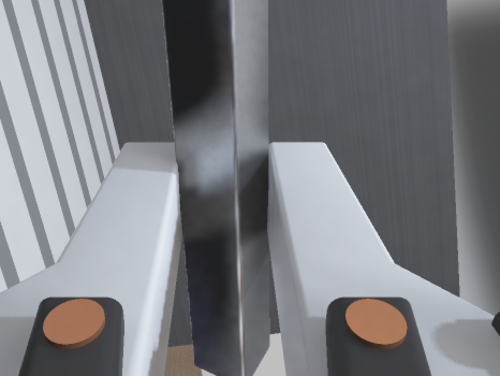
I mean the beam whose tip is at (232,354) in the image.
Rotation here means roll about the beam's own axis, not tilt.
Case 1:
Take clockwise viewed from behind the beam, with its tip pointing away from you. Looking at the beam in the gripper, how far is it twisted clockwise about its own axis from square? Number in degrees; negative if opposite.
29
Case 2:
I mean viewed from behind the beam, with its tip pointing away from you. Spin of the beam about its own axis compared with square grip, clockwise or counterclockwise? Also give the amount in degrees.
29 degrees clockwise
